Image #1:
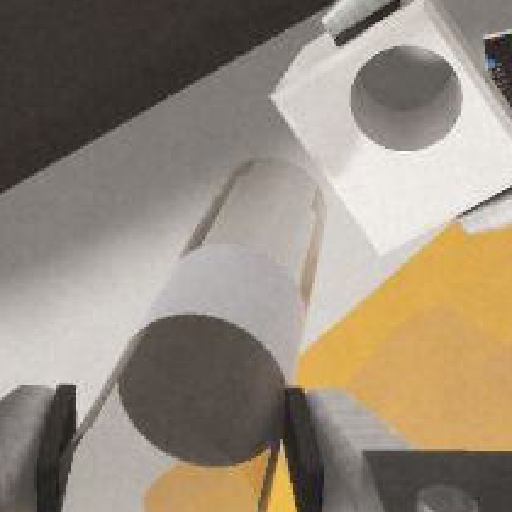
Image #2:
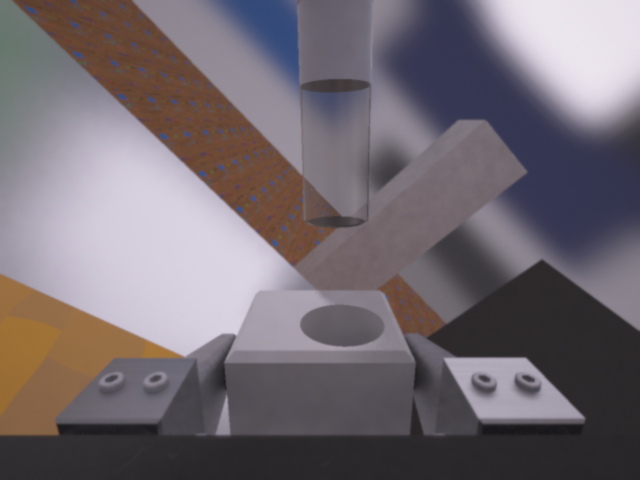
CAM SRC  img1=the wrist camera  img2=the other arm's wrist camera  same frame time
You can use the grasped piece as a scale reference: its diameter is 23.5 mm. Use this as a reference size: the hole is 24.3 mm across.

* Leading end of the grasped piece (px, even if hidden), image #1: [271, 208]
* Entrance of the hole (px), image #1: [405, 99]
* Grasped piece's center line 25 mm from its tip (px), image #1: [252, 257]
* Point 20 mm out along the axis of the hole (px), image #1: [405, 121]
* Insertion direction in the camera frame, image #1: [0.26, -0.28, 0.93]
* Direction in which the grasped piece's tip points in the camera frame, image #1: [0.25, -0.29, 0.92]
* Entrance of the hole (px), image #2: [342, 323]
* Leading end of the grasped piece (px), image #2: [336, 221]
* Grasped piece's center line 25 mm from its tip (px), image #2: [335, 150]
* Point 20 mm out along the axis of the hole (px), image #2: [343, 257]
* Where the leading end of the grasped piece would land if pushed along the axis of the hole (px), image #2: [335, 280]
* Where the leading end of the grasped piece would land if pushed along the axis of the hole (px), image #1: [285, 175]
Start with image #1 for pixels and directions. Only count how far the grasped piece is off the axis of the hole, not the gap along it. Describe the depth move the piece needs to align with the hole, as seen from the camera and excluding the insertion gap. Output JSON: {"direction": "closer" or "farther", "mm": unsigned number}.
{"direction": "closer", "mm": 24.1}
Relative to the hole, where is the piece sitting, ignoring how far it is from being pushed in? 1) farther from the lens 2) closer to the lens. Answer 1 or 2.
1
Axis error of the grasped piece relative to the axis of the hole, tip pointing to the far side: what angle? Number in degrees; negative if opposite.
-0.7
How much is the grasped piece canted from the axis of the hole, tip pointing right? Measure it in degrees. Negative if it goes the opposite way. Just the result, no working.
-0.7
